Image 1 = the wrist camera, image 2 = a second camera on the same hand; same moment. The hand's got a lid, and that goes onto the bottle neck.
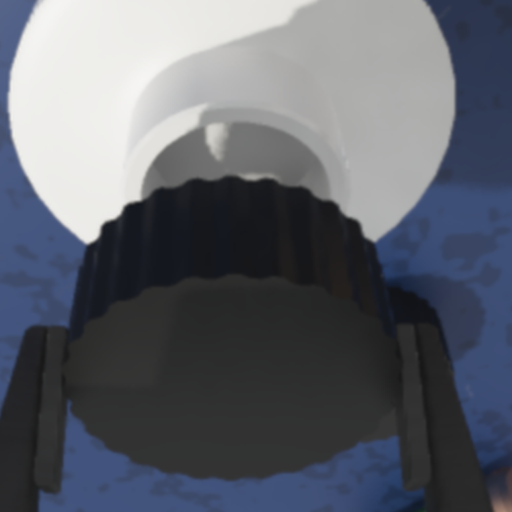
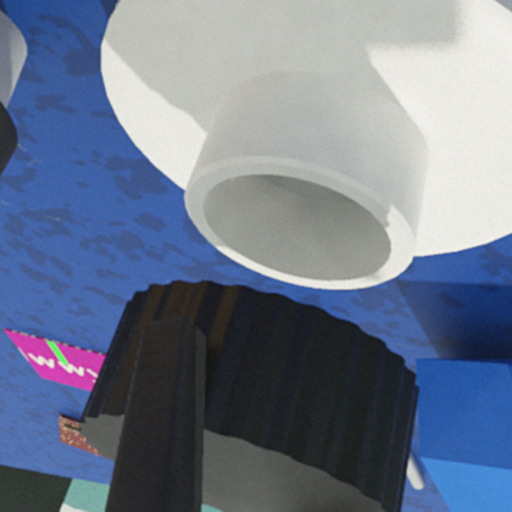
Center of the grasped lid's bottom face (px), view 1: [230, 295]
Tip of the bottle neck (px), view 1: [235, 200]
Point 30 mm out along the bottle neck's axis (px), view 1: [240, 351]
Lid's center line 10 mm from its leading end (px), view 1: [231, 351]
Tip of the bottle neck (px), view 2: [294, 232]
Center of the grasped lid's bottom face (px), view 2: [266, 356]
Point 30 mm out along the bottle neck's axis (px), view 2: [239, 428]
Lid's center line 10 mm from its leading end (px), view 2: [247, 428]
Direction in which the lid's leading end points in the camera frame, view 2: [0.28, -0.78, 0.56]
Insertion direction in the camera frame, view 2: [0.28, -0.78, 0.56]
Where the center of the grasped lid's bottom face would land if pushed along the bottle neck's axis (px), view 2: [299, 236]
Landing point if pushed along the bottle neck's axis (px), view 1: [228, 203]
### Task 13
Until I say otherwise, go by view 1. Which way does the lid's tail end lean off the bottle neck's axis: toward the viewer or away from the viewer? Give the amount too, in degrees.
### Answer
0.0°
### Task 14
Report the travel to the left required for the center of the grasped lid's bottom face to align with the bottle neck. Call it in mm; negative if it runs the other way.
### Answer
-1
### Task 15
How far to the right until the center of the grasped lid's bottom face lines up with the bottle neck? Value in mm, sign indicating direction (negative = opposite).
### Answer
1
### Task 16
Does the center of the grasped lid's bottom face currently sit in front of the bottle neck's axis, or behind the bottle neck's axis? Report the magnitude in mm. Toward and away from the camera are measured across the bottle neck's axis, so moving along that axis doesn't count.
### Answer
0 mm
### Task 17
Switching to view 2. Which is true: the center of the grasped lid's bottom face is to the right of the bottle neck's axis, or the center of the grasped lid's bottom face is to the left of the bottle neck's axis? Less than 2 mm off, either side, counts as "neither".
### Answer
neither
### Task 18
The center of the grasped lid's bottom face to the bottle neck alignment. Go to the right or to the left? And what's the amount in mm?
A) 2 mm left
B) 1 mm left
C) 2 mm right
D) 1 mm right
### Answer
B
